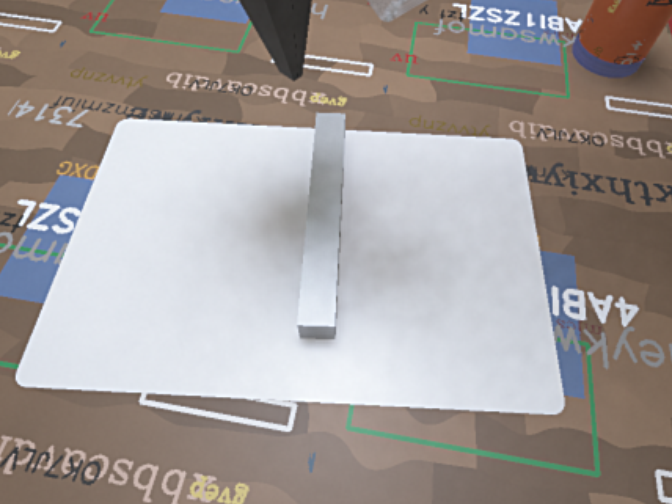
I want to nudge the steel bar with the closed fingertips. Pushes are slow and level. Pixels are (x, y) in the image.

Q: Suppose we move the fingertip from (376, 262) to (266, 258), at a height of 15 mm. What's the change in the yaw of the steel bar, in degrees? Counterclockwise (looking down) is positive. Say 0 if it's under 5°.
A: -34
